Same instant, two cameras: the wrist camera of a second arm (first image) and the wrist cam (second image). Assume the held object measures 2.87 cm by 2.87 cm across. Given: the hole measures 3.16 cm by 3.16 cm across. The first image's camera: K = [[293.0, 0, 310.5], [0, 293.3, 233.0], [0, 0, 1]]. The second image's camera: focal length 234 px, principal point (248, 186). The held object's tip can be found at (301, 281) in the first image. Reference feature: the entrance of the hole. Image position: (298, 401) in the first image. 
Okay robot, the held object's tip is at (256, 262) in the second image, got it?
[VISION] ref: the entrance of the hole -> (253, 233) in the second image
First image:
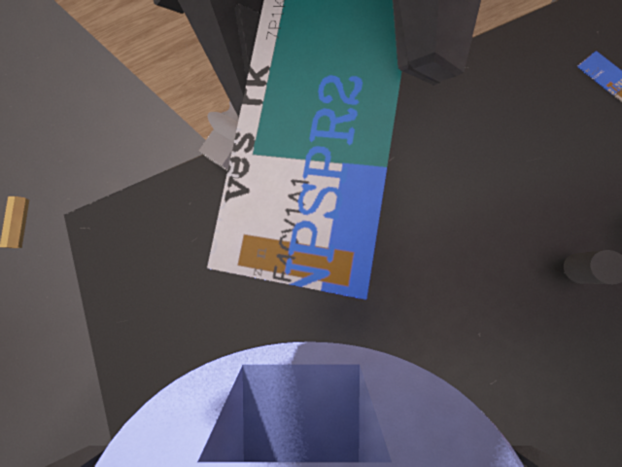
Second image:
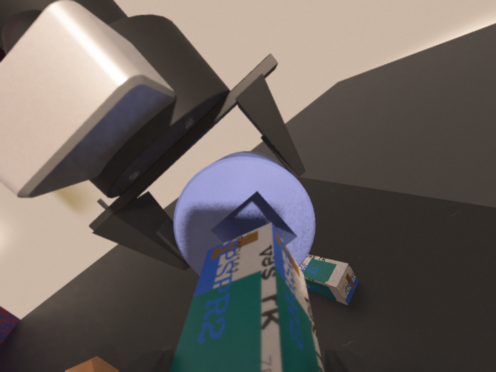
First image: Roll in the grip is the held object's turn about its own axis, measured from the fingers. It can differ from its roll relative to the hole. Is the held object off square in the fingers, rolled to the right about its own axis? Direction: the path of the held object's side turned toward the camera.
yes

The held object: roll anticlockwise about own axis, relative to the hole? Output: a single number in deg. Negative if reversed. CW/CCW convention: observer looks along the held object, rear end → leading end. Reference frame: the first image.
-12

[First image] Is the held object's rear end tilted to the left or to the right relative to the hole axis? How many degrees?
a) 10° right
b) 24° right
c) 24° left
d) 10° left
a

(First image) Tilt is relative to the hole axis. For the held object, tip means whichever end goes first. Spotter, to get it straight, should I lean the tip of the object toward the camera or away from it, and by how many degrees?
Away from the camera, 9°

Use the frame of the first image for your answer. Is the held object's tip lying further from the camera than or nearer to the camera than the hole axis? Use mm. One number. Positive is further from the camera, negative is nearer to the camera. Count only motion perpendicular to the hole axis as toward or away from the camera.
2

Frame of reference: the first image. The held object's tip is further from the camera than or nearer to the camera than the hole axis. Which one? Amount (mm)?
further, 2 mm
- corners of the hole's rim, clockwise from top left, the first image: (242, 364), (359, 364), (391, 462), (196, 462)
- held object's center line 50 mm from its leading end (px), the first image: (338, 69)
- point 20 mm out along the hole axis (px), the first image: (298, 310)
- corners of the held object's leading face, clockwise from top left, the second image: (207, 250), (271, 222), (303, 274), (243, 296)
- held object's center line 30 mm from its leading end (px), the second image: (254, 336)
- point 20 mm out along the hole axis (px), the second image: (253, 251)
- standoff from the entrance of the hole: 26 mm
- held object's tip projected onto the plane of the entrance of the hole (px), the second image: (255, 236)
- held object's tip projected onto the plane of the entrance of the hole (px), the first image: (301, 395)
